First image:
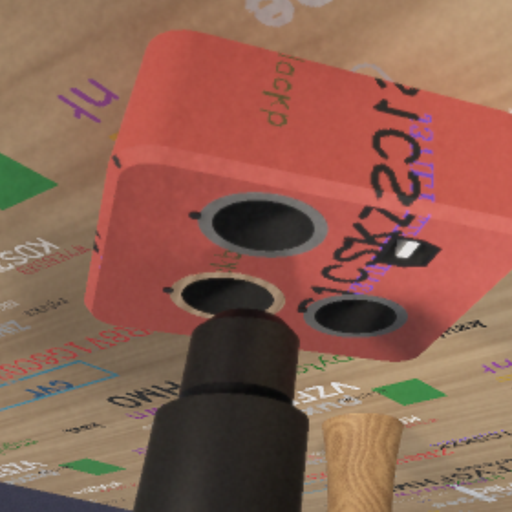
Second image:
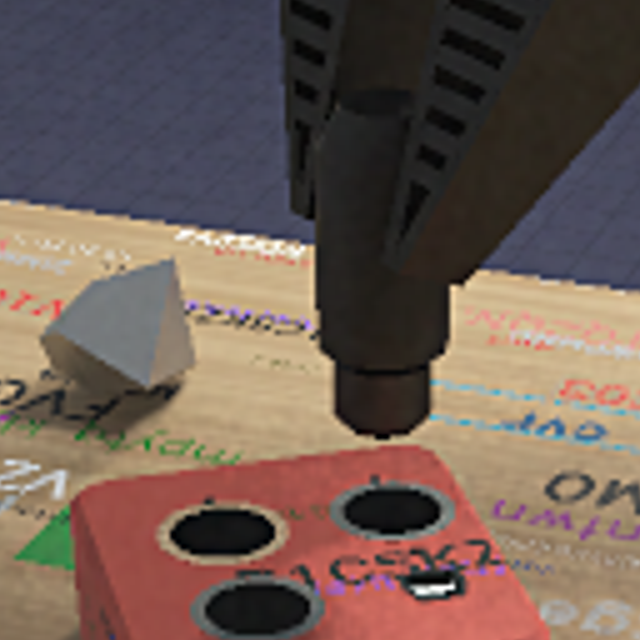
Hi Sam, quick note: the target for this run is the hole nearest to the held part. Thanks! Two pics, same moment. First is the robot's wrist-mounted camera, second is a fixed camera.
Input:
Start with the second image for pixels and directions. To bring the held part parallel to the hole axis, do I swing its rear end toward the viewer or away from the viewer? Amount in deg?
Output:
toward, 1 deg

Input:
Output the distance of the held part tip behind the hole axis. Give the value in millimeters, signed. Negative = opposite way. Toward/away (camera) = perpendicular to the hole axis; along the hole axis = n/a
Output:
-0.6

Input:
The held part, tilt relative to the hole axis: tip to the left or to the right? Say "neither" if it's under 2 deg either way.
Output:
neither
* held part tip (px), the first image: (248, 324)
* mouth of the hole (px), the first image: (263, 226)
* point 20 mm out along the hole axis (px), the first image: (246, 346)
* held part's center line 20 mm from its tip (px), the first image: (225, 467)
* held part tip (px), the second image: (381, 424)
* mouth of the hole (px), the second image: (392, 510)
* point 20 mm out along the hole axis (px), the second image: (391, 399)
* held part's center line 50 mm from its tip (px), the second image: (384, 117)
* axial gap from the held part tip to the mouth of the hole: 16.0 mm
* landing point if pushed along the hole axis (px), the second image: (382, 512)
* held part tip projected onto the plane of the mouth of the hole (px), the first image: (262, 231)
